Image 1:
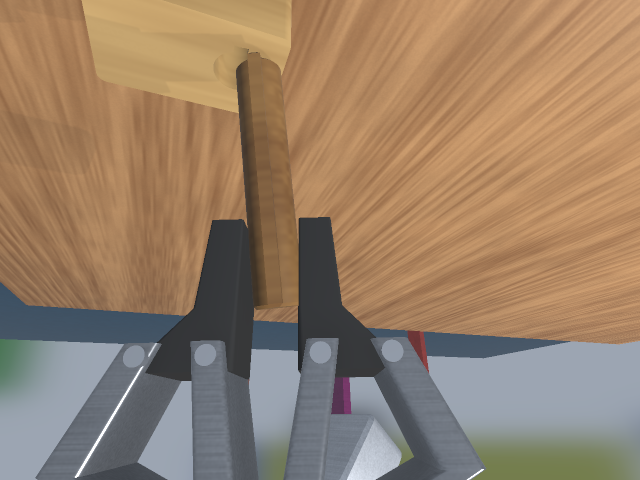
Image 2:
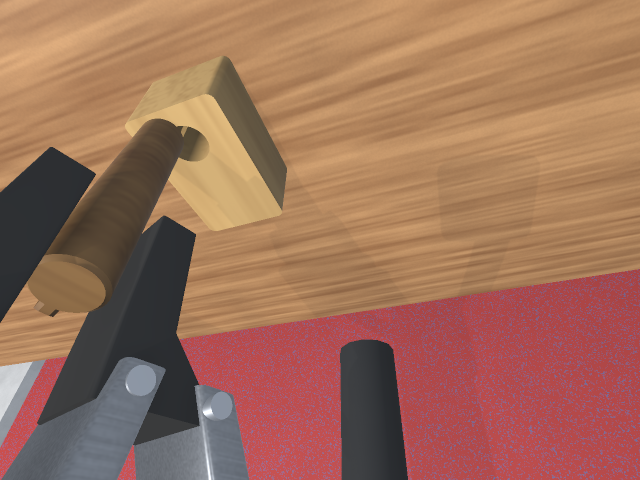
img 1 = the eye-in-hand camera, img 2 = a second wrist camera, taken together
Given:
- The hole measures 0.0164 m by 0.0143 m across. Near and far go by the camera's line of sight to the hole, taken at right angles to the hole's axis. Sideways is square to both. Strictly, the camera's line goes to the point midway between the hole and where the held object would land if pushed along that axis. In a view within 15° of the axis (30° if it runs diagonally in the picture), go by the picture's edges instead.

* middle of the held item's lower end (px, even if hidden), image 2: (162,138)
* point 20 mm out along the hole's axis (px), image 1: (231,120)
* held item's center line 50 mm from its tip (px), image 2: (110,220)
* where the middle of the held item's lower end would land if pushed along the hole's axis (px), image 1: (258,64)
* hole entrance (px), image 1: (236,72)
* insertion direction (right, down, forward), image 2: [0.02, -0.75, 0.66]

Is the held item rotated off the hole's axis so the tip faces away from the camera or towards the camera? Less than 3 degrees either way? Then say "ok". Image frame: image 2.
away

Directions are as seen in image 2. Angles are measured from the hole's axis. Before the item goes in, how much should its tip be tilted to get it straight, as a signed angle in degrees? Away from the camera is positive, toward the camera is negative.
-15°
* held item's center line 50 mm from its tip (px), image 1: (272,229)
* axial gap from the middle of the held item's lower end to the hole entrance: 2.6 mm

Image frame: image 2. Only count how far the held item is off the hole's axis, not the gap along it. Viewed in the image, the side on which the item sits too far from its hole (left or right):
Left

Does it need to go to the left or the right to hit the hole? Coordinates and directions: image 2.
right
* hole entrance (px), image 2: (188,144)
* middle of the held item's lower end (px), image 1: (258,70)

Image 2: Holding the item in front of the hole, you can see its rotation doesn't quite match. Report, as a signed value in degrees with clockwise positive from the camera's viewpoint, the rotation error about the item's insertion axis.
-21 degrees

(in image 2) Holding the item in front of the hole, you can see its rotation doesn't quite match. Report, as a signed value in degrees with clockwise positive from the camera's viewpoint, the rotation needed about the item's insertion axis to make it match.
+21 degrees
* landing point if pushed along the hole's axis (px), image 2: (164,134)
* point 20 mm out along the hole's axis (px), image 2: (171,182)

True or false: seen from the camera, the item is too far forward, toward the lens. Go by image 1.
True

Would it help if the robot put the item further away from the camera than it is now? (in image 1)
Yes

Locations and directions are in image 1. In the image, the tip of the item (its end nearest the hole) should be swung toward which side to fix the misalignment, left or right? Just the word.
right
